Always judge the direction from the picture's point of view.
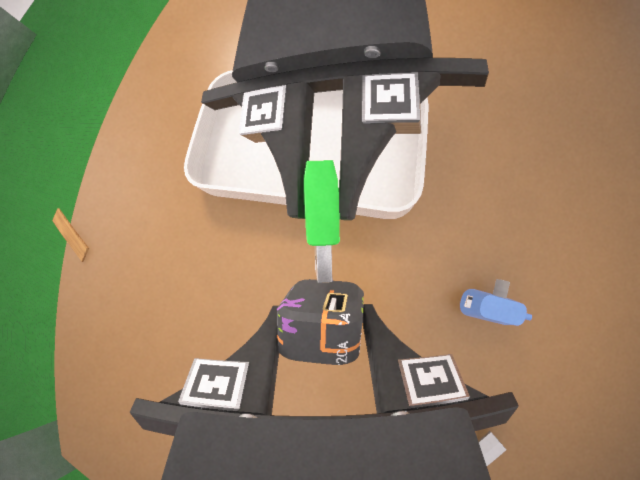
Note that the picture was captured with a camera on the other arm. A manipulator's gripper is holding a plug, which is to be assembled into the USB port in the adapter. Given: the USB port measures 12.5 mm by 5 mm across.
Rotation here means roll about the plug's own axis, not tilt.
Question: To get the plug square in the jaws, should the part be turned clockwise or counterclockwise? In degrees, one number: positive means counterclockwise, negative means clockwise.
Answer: -25
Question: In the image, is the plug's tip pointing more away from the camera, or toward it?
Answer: away
